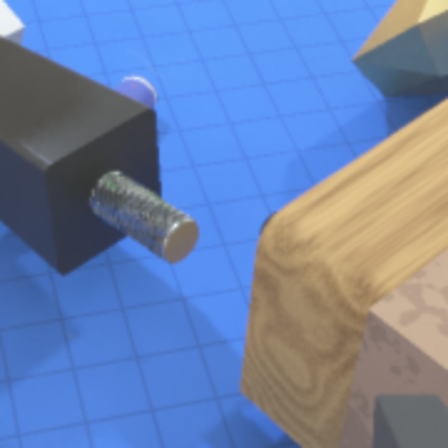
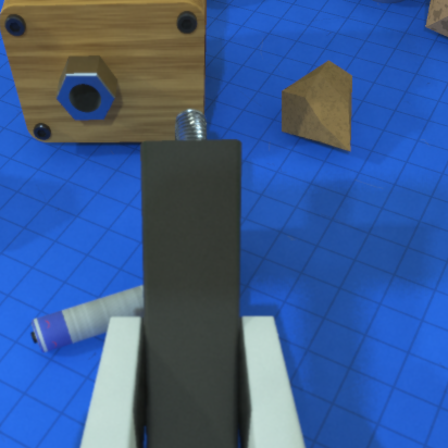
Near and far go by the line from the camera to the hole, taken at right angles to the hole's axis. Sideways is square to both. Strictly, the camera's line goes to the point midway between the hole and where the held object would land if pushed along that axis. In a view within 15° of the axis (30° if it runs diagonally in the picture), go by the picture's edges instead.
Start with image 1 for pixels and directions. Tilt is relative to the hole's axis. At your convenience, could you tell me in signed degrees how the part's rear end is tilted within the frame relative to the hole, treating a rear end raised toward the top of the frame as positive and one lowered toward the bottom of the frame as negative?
-5°

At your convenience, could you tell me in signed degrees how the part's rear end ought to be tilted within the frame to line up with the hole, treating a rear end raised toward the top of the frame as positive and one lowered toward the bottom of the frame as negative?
+5°

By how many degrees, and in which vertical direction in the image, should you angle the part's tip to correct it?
5° down

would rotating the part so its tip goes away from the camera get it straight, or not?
yes

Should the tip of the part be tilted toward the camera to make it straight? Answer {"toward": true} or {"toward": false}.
{"toward": false}

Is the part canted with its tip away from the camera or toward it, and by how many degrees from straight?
Tip toward the camera, 5°

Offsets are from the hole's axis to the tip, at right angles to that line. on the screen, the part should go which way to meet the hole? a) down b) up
b

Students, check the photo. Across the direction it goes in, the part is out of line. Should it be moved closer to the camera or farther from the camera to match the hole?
Farther

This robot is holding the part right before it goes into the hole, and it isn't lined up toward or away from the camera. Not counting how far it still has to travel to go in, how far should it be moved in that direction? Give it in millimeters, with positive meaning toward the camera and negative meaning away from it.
-21.4 mm

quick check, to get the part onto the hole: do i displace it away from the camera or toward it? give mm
away from the camera, 21.4 mm
